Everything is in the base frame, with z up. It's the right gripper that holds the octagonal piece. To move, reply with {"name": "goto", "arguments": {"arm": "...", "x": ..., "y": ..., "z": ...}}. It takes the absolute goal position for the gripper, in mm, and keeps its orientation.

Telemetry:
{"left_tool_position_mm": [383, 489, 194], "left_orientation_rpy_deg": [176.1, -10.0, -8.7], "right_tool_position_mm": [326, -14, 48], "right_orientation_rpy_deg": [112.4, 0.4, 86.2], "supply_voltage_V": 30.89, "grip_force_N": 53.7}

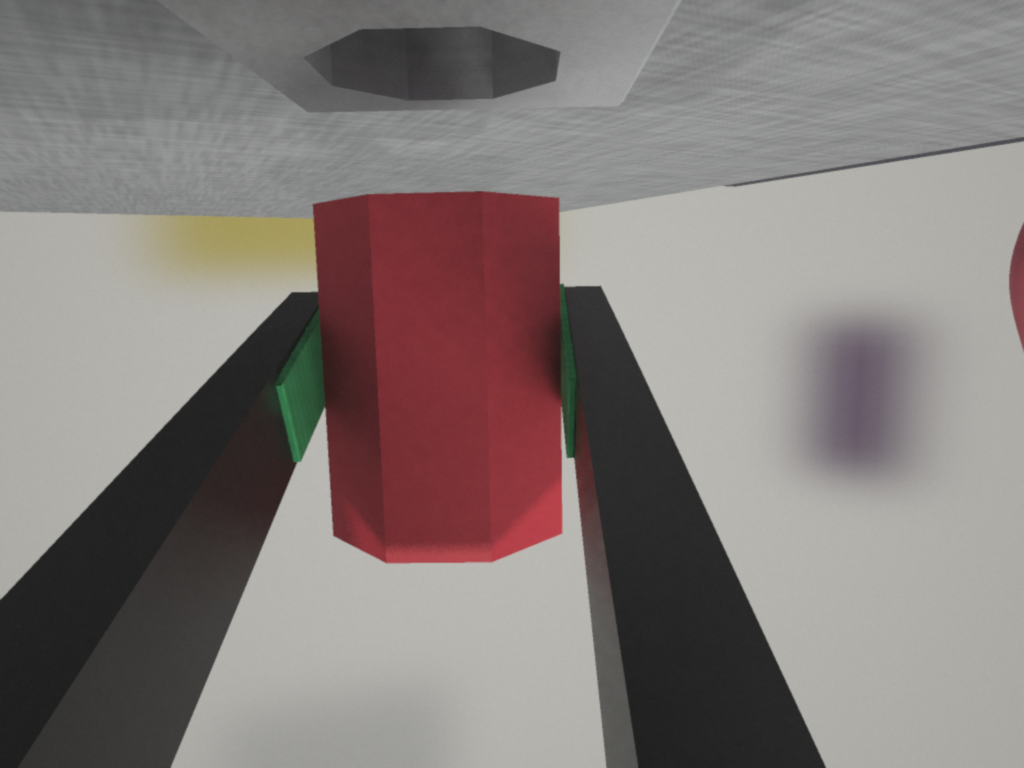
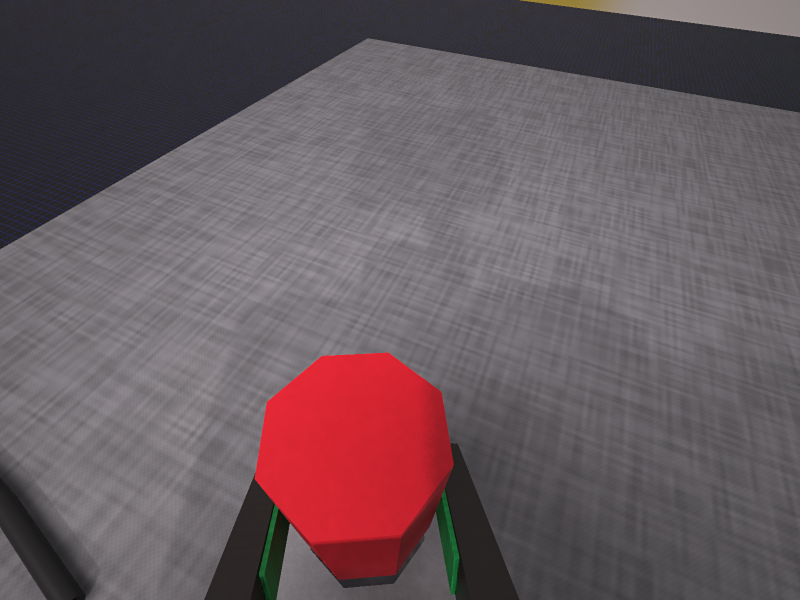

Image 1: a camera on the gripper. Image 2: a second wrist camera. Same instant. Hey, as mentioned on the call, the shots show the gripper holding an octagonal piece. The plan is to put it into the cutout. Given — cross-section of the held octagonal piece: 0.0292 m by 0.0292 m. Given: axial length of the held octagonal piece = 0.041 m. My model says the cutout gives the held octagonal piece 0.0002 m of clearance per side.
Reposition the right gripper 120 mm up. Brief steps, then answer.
Now at [326, -14, 48]
Move by [0, 0, 120]
x: 326 + 0 = 326
y: -14 + 0 = -14
z: 48 + 120 = 168
Answer: {"name": "goto", "arguments": {"arm": "right", "x": 326, "y": -14, "z": 168}}
